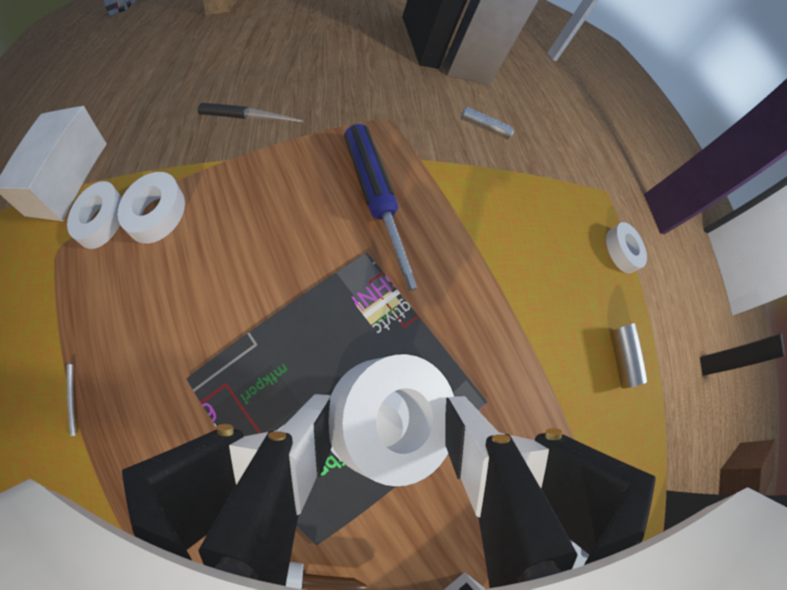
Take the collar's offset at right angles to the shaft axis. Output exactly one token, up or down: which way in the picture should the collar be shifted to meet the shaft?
down

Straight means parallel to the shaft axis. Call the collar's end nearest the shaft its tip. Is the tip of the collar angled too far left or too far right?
Too far left

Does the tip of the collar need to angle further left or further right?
Further right

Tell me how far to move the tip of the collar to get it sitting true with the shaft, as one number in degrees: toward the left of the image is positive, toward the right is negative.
-19°
